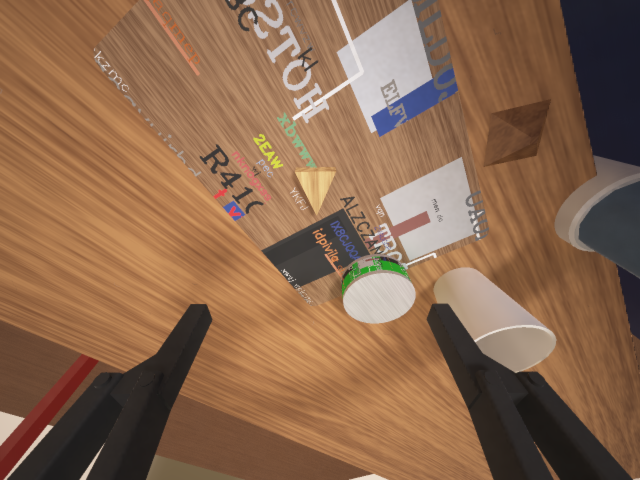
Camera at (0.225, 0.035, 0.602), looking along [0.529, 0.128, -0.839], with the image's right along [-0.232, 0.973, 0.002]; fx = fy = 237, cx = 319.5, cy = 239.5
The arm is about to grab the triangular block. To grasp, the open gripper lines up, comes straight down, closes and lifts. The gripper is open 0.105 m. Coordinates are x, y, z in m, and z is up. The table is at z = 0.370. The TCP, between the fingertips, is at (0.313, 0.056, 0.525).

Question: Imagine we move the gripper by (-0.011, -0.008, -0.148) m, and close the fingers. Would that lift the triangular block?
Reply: Yes

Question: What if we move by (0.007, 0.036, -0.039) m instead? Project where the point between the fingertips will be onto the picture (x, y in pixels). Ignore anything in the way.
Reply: (370, 280)

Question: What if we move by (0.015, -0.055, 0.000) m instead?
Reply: (200, 315)
